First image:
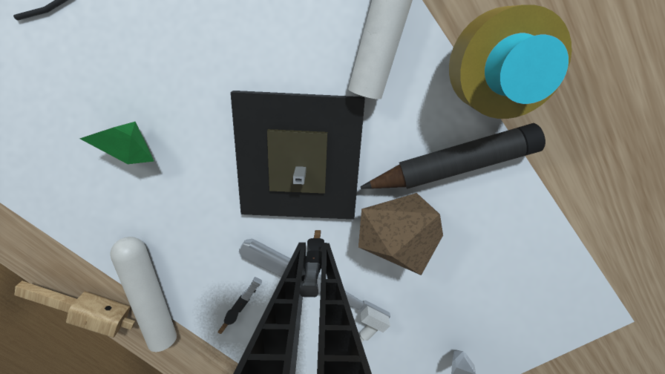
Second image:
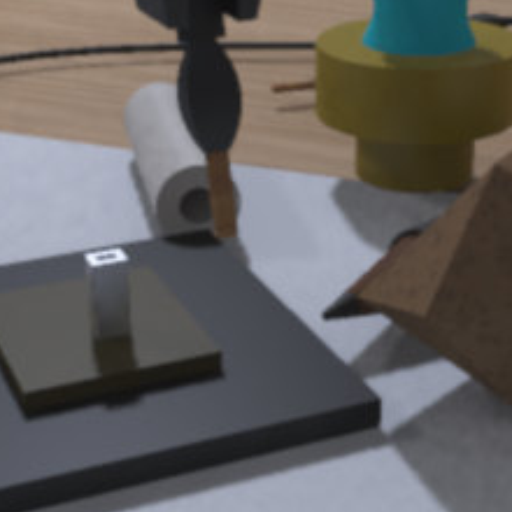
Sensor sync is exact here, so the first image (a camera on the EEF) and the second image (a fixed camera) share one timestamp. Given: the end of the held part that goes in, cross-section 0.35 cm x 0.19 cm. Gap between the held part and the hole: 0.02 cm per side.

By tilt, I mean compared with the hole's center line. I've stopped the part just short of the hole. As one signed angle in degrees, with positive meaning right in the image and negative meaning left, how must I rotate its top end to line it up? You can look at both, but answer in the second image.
5°

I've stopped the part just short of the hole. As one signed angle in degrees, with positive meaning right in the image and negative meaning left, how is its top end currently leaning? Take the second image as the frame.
-5°

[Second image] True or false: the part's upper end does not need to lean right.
false

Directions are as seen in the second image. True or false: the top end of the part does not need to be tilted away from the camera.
True

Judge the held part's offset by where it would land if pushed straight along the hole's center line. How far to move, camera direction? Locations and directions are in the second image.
21.5 mm away from the camera.

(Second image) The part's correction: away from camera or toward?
Away from the camera.

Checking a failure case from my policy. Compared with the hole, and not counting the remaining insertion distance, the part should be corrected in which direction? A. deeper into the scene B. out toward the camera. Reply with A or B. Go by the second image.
A

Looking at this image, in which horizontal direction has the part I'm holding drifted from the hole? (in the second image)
To the right.

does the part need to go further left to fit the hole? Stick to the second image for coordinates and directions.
yes
